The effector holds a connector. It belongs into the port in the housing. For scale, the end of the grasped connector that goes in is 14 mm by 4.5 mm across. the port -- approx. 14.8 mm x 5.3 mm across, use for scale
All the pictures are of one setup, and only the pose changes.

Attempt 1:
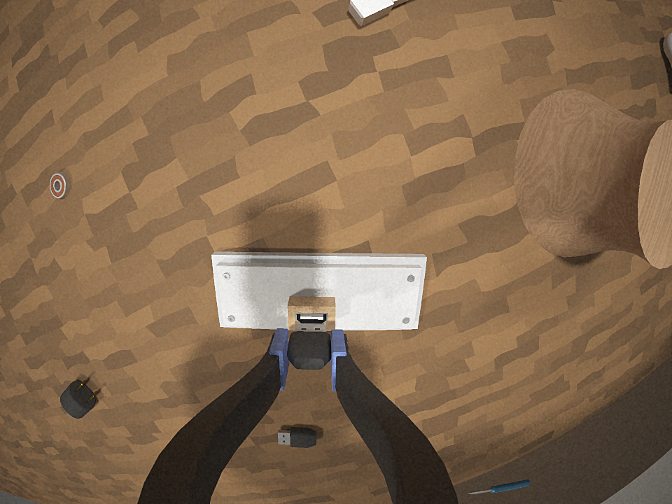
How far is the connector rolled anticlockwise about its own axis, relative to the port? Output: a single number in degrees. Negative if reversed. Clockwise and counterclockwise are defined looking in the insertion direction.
0

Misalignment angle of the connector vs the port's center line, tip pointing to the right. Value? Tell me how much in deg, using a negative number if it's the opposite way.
0

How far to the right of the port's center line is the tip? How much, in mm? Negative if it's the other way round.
0.0

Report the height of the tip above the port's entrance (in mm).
9.3

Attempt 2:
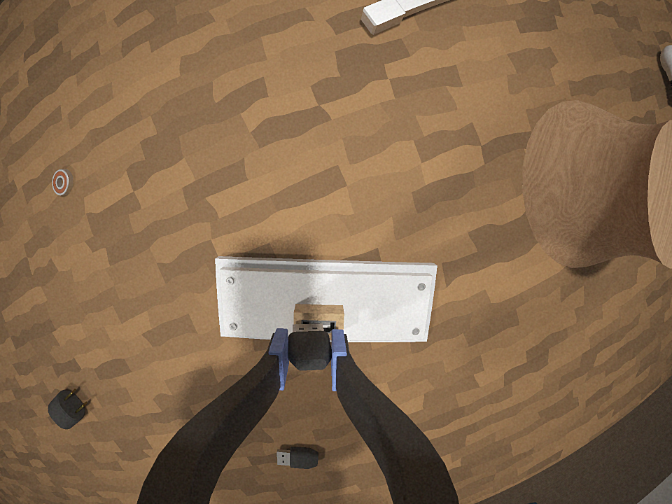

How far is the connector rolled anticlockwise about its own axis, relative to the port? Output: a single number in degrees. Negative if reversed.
1

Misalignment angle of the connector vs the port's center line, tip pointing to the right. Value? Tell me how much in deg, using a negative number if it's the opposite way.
-6

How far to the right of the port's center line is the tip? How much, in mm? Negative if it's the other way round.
-5.1

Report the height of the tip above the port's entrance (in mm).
0.8

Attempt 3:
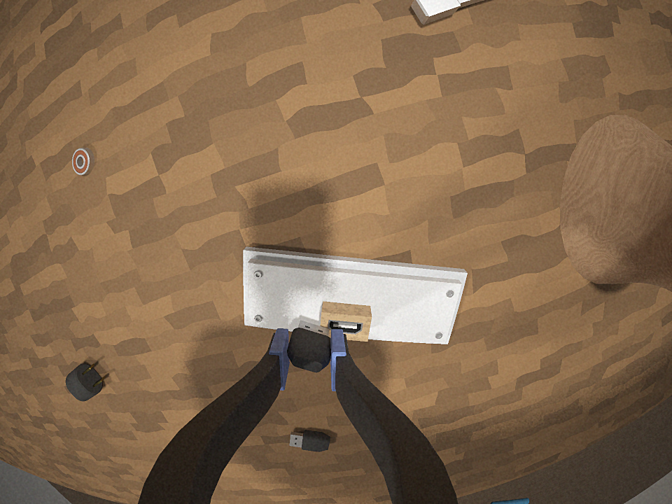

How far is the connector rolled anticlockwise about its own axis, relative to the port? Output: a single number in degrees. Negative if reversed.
-13

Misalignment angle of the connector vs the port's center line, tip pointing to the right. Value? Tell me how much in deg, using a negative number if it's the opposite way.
0

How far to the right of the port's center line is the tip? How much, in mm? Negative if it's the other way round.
-14.8

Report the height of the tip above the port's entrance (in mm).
1.8

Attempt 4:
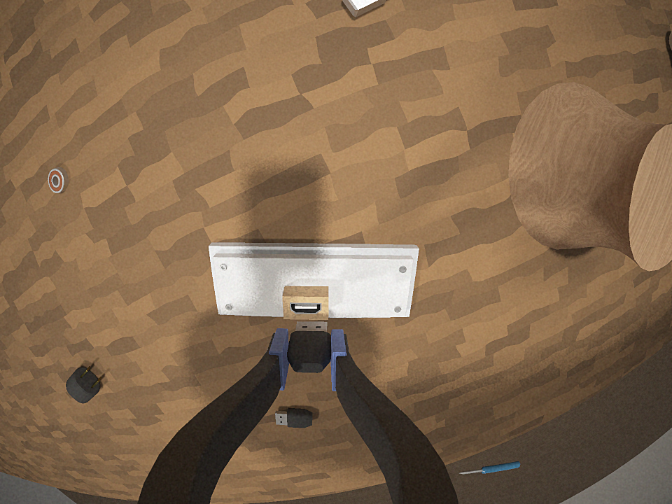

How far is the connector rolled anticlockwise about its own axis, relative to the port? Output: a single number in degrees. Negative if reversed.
2

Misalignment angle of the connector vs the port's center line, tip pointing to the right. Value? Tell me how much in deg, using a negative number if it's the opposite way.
2

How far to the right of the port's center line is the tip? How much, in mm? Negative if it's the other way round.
3.8

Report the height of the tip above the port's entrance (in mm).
17.2

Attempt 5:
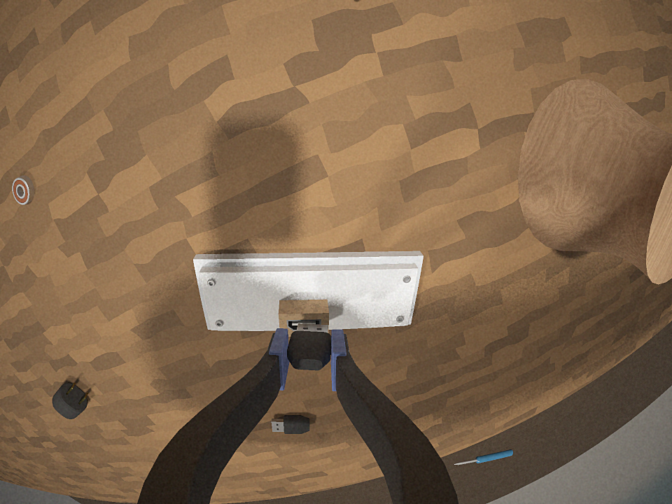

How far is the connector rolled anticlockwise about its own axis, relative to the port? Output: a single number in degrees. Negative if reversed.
0

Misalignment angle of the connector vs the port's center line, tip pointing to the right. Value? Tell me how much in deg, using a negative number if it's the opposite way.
7

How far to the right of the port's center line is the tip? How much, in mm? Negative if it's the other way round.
4.2

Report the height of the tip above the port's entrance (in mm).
2.3

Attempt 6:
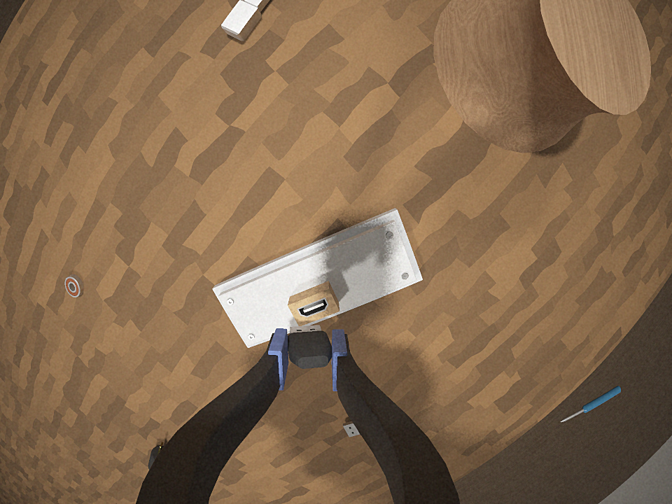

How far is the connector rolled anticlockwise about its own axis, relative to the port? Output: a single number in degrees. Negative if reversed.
-25

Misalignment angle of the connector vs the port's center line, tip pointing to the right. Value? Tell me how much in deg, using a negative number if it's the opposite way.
-10

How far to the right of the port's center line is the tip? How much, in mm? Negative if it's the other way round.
-3.3

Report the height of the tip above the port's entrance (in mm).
19.1

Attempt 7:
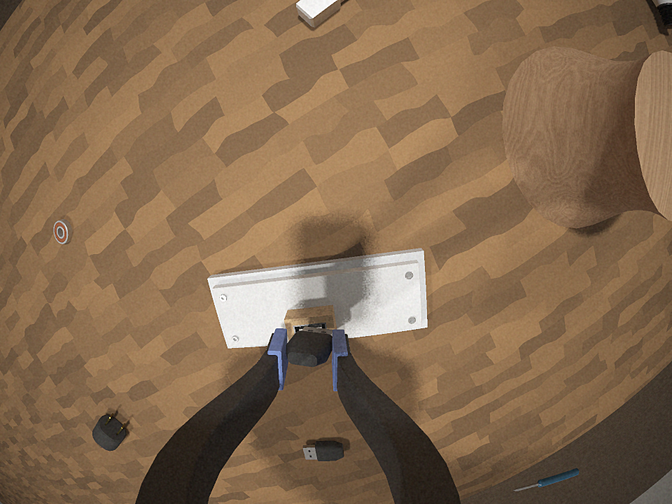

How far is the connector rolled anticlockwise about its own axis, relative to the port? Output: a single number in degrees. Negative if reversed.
-9

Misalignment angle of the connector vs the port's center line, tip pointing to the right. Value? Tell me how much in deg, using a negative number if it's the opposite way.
11

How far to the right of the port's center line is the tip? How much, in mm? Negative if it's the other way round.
4.3

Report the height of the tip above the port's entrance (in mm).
3.6

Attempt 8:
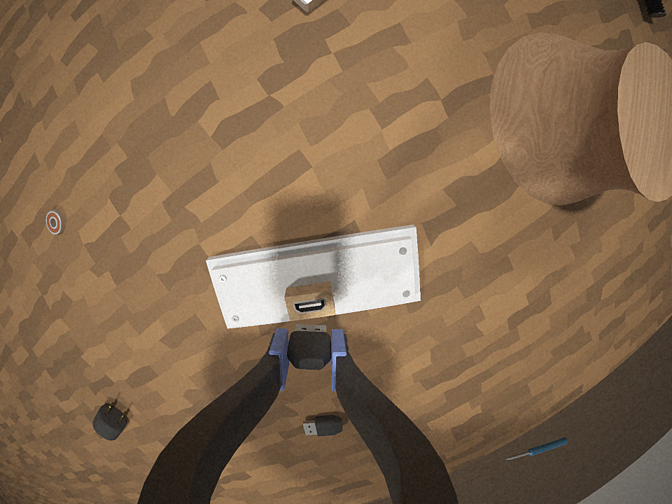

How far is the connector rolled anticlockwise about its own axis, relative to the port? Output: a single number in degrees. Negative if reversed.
-12

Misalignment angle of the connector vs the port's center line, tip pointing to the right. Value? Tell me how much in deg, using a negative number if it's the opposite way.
1

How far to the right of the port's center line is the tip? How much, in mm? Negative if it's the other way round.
1.0

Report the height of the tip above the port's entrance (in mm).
13.6
